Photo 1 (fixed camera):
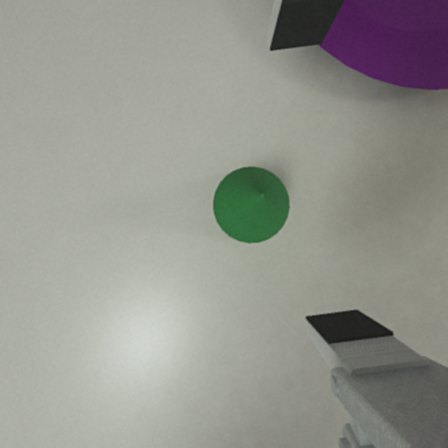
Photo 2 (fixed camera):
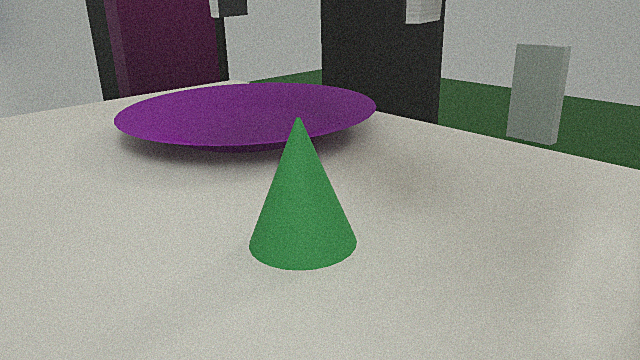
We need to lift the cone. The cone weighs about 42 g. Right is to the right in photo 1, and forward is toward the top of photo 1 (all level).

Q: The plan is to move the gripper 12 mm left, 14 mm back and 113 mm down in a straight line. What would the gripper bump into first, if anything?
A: The table
